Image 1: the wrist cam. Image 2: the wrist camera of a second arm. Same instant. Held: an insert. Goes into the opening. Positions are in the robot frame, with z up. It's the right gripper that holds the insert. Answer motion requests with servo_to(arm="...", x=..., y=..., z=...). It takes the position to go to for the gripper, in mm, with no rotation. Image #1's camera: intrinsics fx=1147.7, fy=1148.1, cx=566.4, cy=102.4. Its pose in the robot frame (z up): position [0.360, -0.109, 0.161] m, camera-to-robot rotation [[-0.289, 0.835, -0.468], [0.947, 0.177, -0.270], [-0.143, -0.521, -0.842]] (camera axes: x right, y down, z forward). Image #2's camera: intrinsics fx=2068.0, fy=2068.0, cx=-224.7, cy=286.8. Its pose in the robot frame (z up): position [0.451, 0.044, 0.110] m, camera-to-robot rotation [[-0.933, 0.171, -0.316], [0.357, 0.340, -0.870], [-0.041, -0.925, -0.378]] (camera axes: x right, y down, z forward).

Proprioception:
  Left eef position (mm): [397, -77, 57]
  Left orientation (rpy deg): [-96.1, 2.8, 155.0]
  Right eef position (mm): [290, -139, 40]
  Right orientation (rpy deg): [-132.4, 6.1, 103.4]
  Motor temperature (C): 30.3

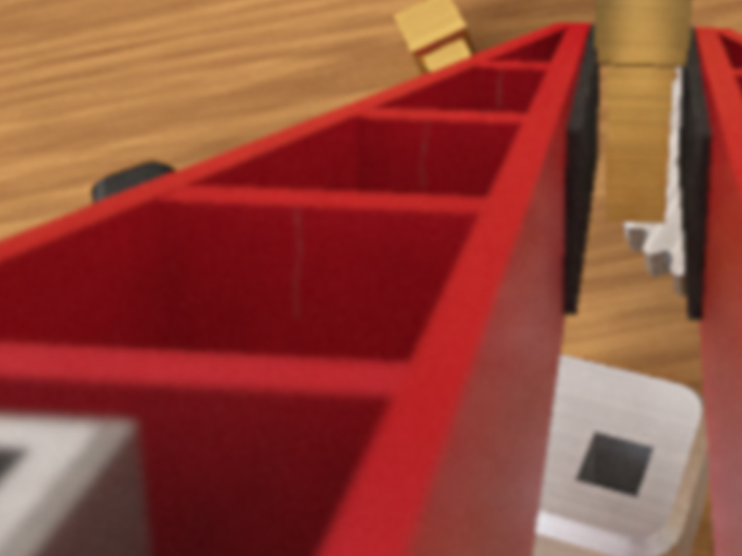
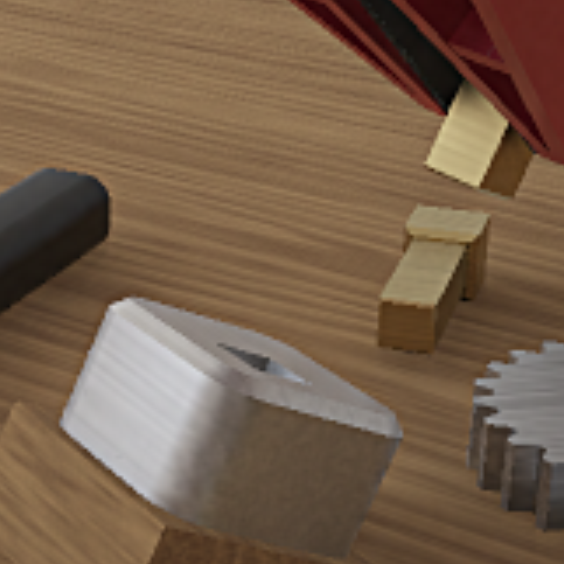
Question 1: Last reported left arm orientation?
[-96.1, 2.8, 155.0]
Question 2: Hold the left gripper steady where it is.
servo_to(arm="left", x=397, y=-77, z=57)
